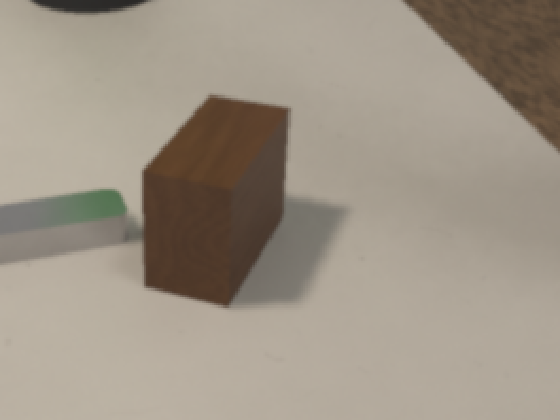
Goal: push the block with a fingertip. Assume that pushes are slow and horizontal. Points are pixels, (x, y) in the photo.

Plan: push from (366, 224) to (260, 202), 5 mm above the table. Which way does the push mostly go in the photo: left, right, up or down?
left

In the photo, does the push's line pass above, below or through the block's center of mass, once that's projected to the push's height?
Above it

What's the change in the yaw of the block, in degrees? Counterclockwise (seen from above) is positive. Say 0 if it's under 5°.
41
